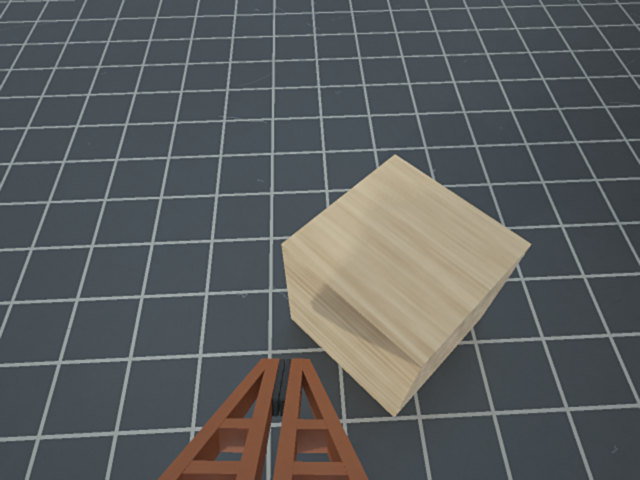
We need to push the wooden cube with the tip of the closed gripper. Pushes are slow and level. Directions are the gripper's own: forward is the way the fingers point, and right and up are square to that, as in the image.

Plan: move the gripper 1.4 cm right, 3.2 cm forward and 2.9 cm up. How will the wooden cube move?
It slides, and turns clockwise by about 30° (seen from above).

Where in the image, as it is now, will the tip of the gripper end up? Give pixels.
(337, 236)

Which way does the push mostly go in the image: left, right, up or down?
up

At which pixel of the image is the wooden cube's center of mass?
(394, 286)

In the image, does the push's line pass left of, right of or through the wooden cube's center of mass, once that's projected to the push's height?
Left of it
